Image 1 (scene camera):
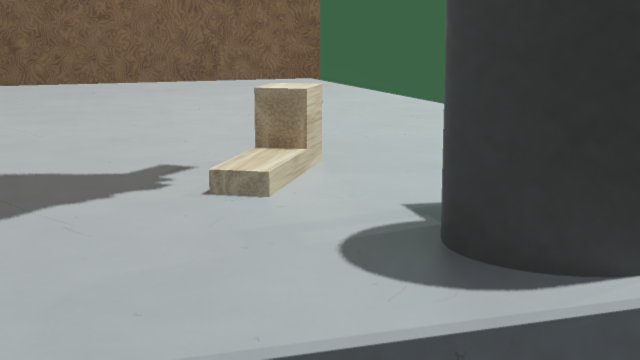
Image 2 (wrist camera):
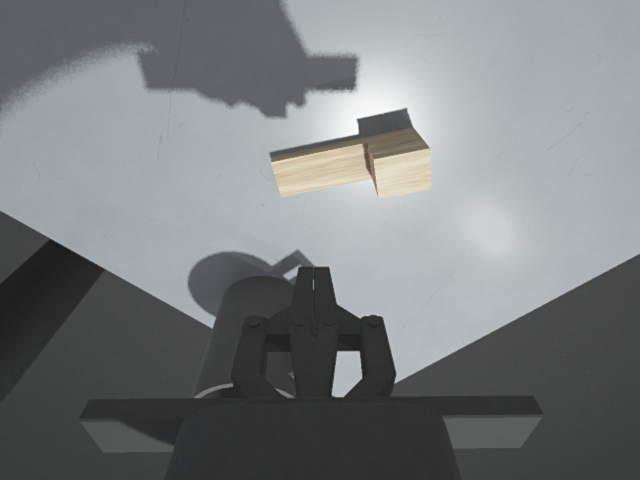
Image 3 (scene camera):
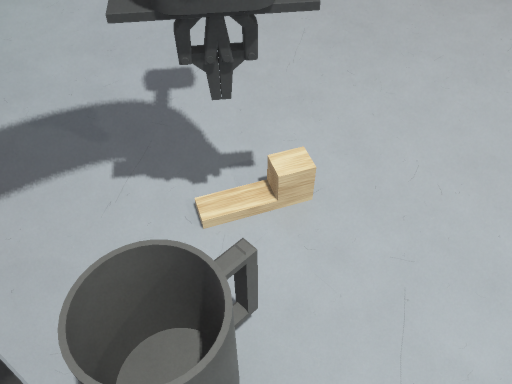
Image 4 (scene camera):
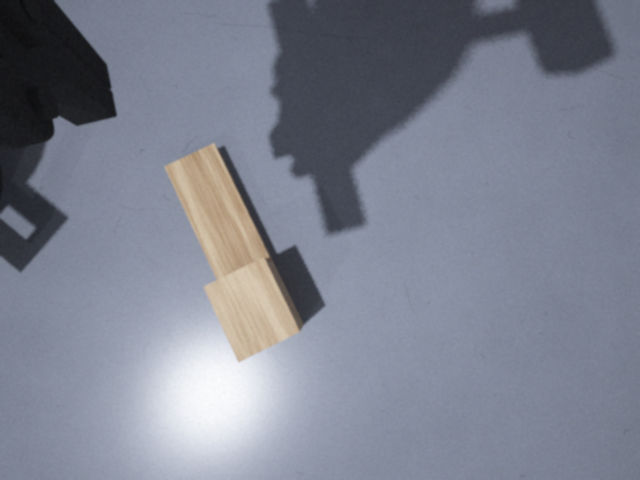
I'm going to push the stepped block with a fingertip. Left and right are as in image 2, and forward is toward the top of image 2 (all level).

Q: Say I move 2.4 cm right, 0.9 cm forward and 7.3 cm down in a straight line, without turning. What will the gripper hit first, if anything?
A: Nothing
